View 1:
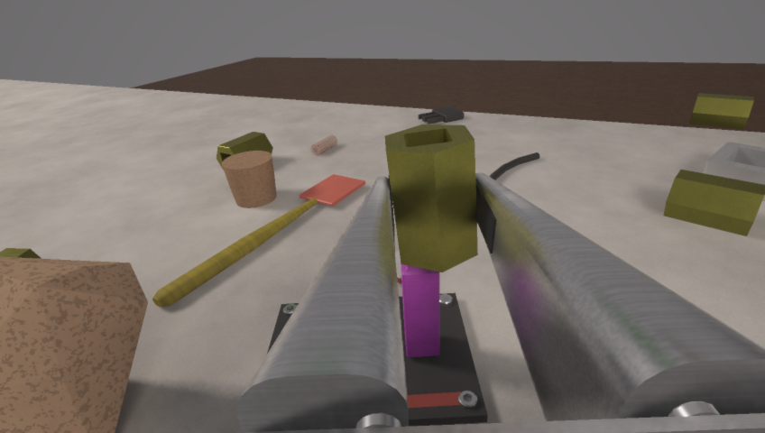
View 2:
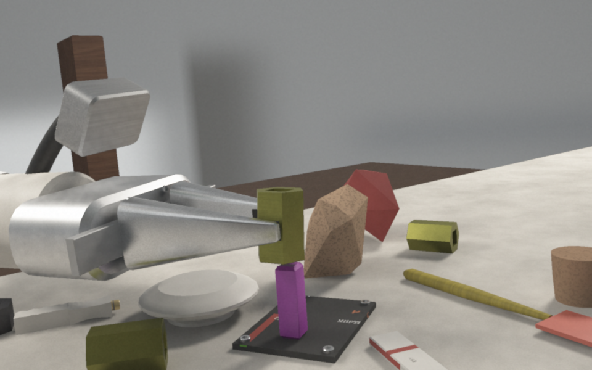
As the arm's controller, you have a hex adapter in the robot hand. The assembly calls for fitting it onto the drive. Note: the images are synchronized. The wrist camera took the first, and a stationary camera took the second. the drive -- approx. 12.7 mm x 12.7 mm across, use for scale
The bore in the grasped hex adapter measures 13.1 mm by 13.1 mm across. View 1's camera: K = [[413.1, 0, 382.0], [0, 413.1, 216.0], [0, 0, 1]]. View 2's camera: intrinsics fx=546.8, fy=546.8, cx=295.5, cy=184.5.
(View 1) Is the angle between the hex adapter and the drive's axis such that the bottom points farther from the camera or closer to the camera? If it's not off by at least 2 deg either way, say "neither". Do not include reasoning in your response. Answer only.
neither
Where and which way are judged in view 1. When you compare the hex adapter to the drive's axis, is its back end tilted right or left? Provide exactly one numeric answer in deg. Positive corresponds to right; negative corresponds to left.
-4
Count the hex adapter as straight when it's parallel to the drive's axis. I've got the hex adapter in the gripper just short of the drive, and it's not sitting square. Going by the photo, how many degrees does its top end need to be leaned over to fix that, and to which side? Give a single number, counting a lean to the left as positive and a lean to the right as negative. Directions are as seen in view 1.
-4°
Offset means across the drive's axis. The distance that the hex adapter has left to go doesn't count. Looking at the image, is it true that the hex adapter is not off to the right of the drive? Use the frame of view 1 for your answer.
No
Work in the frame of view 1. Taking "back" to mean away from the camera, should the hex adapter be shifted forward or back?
back
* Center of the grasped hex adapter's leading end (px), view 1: (436, 248)
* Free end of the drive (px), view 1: (419, 258)
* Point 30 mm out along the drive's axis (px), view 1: (416, 178)
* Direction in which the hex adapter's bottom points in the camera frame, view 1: [0.13, 0.88, 0.46]
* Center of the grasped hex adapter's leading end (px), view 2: (281, 258)
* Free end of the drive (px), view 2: (288, 264)
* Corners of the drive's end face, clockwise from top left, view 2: (276, 266), (284, 260), (301, 261), (293, 267)
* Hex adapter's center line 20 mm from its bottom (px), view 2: (280, 223)
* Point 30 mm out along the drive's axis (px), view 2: (285, 212)
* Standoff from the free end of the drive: 4.9 mm
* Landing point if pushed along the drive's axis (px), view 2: (281, 266)
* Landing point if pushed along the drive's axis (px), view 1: (436, 260)
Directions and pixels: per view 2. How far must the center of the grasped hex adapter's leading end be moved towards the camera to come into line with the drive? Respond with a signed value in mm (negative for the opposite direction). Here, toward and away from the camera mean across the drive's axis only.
-4.3
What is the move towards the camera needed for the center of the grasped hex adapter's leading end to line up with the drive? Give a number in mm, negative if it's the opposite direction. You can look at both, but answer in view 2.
-4.3
